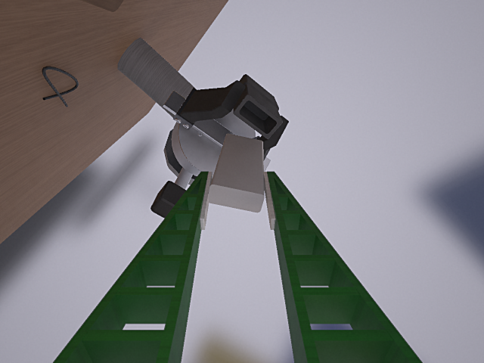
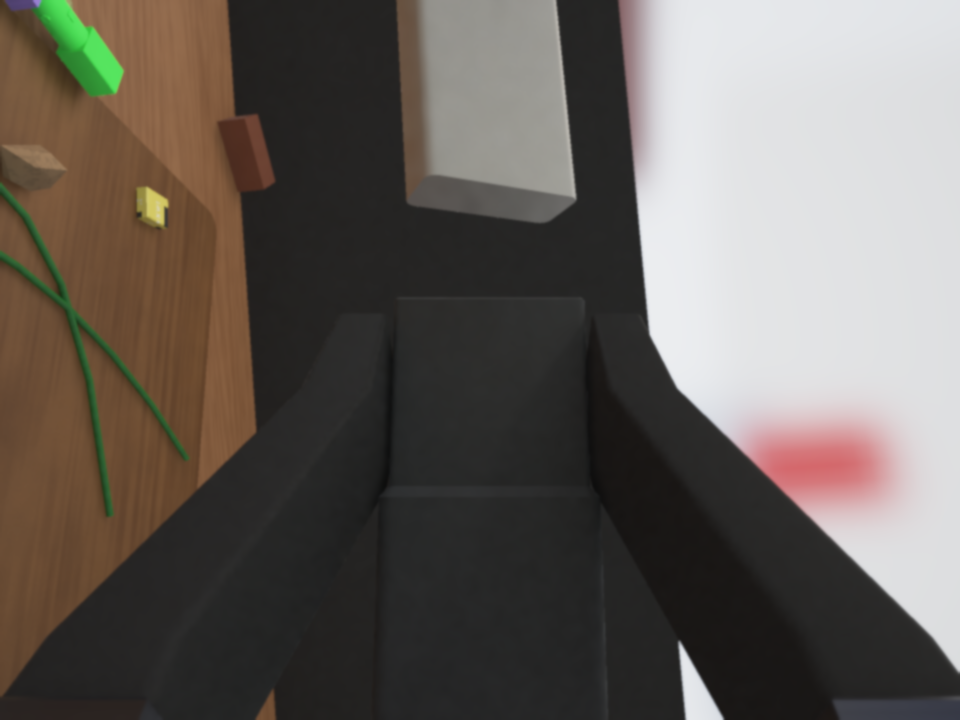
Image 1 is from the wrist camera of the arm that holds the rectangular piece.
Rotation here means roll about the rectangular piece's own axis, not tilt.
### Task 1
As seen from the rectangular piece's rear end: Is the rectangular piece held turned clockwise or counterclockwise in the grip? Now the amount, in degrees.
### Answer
Clockwise, 11 degrees
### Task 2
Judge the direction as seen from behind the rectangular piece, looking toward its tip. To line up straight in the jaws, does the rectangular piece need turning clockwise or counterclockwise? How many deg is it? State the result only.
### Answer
Counterclockwise, 11 degrees
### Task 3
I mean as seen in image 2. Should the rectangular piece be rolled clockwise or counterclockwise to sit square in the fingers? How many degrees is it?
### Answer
Clockwise, 11 degrees
